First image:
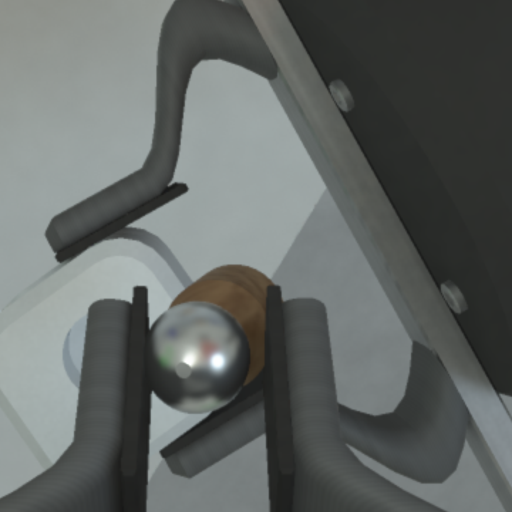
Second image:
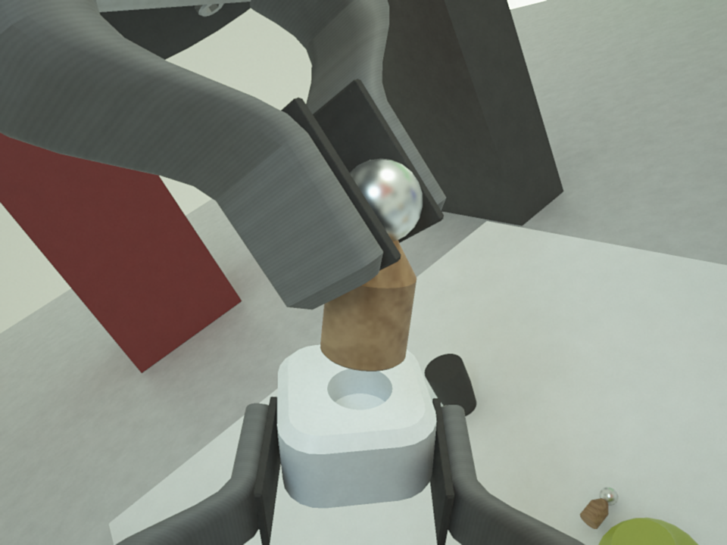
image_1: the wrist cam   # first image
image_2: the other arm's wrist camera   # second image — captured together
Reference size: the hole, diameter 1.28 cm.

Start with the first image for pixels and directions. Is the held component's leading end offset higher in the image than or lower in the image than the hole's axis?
Higher
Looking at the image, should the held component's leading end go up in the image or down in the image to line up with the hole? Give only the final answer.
Down
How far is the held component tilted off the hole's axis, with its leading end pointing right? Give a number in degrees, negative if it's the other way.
12
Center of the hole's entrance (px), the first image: (106, 354)
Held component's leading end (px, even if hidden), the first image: (236, 314)
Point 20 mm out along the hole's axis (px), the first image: (91, 392)
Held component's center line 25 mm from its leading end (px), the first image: (189, 363)
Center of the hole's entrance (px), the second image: (359, 387)
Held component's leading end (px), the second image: (362, 352)
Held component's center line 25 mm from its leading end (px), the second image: (383, 179)
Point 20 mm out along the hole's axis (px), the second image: (359, 299)
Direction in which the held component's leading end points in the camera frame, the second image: [-0.11, 0.95, 0.30]
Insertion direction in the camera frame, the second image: [0.00, 0.88, 0.48]
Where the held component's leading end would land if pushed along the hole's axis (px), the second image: (362, 470)
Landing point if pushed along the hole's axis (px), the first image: (232, 280)
